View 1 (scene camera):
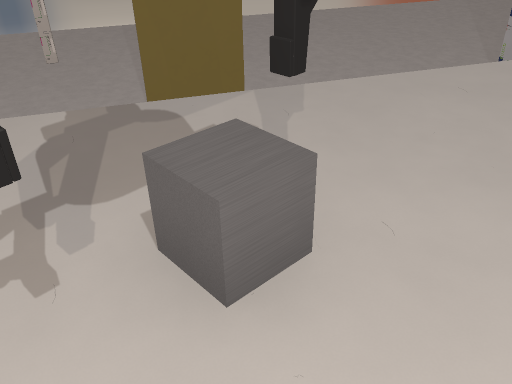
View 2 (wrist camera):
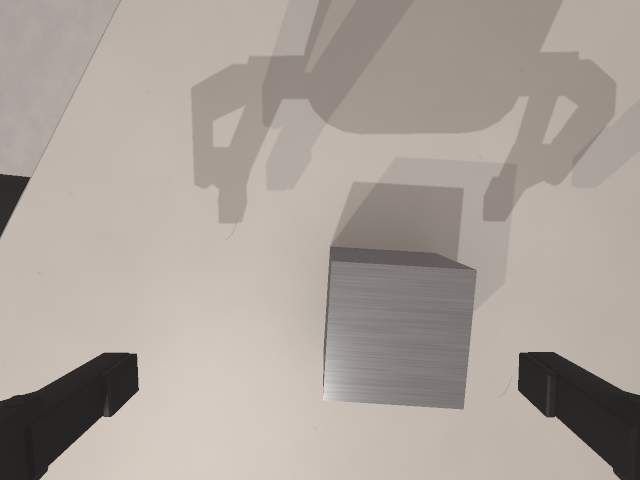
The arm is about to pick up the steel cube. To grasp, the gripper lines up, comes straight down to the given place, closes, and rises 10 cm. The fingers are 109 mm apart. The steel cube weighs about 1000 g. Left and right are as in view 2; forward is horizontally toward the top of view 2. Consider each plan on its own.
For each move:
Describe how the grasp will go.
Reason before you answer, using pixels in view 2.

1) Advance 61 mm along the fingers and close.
Open fingertips: [205, 313] and [448, 312]
Their height above the table: 15 mm
Way in: clear.
The fingers overlap it by 36 mm from their tips.
Width at the pads: 50 mm
Once gripped, the pads press on it head-on.
Weight: about 1000 g
Center of mass: [387, 316], 2 mm horizontally from the middle of where it's gripped
The pads can hold that.
Answer: It's held firmly, and lifts cleanly.

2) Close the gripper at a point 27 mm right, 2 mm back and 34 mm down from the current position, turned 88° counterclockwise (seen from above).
Open fingertips: [391, 473] and [406, 192]
Their height above the table: 41 mm
Way in: clear.
The fingers overlap it by 9 mm from their tips.
Width at the pads: 50 mm
Once gripped, the pads press on it head-on.
Weight: about 1000 g
Center of mass: [387, 316], 2 mm horizontally from the middle of where it's gripped
The pads can hold that.
Answer: It's held firmly, and lifts cleanly.

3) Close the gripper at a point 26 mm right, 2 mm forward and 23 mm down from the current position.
Open fingertips: [245, 337] and [560, 336]
Their height above the table: 53 mm
Way in: clear.
Between the pads: nothing. They close 2 mm short of it.
Answer: The fingers miss it, and close on air.

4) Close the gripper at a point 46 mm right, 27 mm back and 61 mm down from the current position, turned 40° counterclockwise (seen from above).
Open fingertips: [335, 445] and [524, 295]
Their height above the table: 15 mm
Way in: clear.
The fingers overlap it by 36 mm from their tips.
They meet a corner or a slope.
That's too steep for friction to hold.
Answer: It slips out as the fingers close.

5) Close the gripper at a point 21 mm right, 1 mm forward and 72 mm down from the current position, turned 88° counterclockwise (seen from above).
Open fingertips: [366, 414] and [376, 188]
Their height above the table: 4 mm
Way in: clear.
The fingers overlap it by 46 mm from their tips.
Width at the pads: 50 mm
Once gripped, the pads press on it head-on.
Weight: about 1000 g
Center of mass: [387, 316], 4 mm horizontally from the middle of where it's gripped
The pads can hold that.
Answer: It's held firmly, and lifts cleanly.
